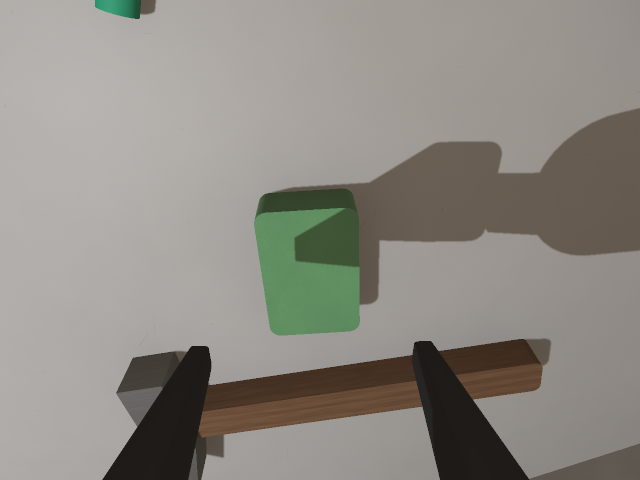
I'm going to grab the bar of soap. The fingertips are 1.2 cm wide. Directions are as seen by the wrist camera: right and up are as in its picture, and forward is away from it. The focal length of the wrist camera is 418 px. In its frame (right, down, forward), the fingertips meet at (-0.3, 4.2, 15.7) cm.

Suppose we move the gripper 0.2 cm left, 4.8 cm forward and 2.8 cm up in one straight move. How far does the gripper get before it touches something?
All the way

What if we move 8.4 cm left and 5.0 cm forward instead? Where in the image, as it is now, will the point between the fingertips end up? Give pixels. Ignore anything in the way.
(145, 325)

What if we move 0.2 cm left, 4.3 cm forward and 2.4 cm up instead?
(310, 277)

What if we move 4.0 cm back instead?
(309, 392)

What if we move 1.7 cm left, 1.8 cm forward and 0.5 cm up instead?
(273, 329)
